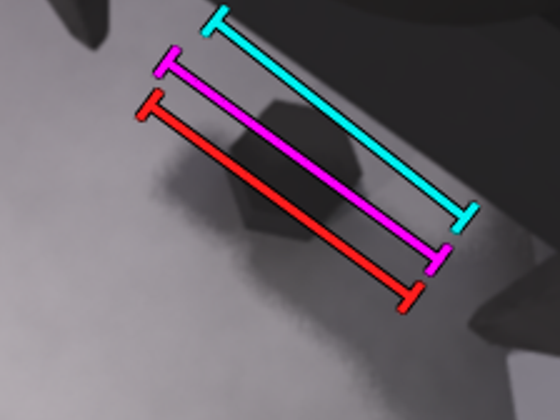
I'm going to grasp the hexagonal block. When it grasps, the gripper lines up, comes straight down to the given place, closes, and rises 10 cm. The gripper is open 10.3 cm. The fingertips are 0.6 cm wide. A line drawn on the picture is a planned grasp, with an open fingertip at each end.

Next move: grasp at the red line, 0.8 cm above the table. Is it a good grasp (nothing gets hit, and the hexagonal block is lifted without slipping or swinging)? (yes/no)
yes
